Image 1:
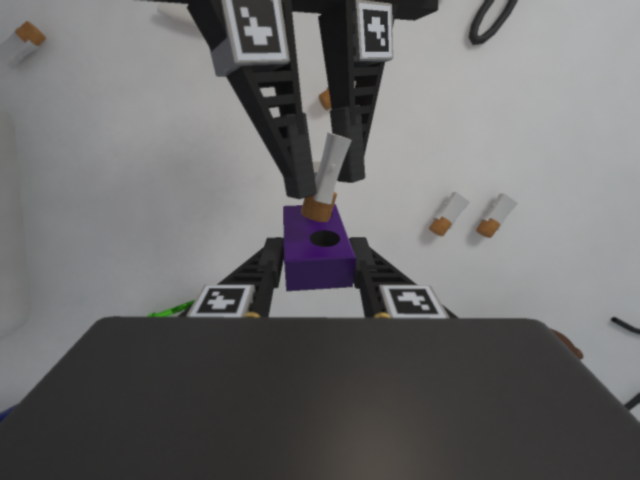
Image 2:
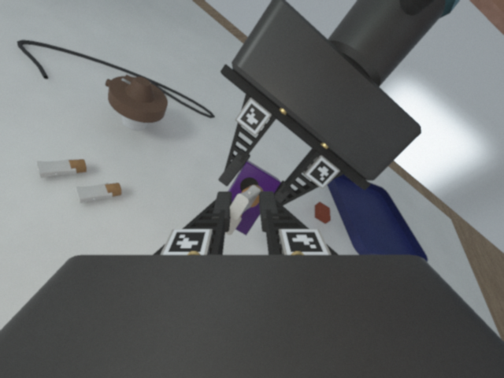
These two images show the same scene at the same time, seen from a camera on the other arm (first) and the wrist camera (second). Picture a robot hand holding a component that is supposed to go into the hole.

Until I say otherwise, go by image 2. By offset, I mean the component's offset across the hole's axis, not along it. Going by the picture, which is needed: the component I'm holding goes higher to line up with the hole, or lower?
higher
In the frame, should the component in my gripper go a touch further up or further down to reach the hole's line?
up
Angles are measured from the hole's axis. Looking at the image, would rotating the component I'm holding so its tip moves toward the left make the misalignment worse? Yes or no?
No
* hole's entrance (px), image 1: [324, 238]
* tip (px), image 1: [314, 216]
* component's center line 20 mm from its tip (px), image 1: [329, 167]
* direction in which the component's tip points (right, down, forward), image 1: [-0.27, 0.89, 0.37]
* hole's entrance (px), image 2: [249, 186]
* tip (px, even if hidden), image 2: [255, 193]
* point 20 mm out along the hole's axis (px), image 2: [249, 193]
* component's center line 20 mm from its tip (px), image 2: [244, 201]
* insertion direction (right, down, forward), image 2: [0.01, -0.23, 0.97]
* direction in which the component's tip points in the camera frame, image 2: [0.34, -0.21, 0.92]
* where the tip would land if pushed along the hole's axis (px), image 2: [254, 189]
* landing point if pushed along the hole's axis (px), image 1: [314, 238]
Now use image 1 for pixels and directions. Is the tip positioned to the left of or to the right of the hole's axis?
left
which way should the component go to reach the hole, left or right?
right
